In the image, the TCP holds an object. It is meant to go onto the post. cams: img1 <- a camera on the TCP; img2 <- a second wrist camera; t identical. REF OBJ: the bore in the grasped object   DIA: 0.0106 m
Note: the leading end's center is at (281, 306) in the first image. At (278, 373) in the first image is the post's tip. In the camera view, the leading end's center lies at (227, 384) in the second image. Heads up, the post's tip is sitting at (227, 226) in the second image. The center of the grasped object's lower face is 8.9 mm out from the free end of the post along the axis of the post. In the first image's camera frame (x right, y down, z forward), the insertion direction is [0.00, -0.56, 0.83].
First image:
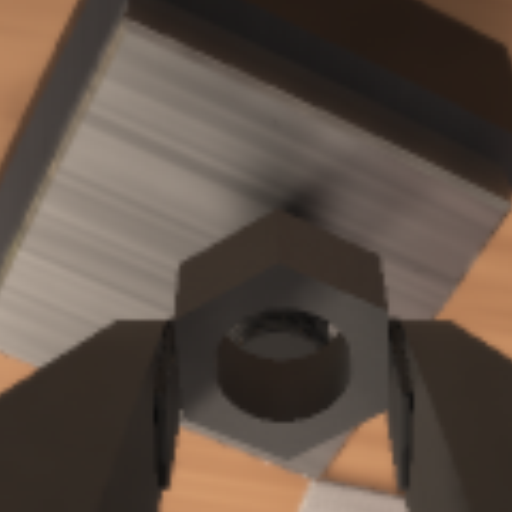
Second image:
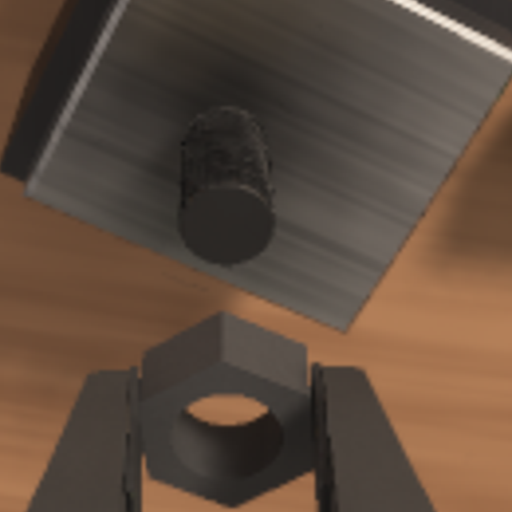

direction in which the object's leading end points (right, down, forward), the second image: [-0.02, -0.44, 0.90]
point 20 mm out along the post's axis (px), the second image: (230, 340)
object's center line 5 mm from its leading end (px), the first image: (282, 341)
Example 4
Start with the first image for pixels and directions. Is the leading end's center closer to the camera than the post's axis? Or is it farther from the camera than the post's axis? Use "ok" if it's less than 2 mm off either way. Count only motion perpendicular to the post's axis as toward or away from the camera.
closer
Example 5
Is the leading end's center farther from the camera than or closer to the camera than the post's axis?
closer
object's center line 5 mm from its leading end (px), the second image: (227, 415)
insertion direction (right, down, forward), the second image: [-0.04, -0.44, 0.90]
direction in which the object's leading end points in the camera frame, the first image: [-0.01, -0.55, 0.84]
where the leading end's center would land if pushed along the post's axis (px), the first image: (282, 250)
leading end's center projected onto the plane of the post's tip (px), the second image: (226, 333)
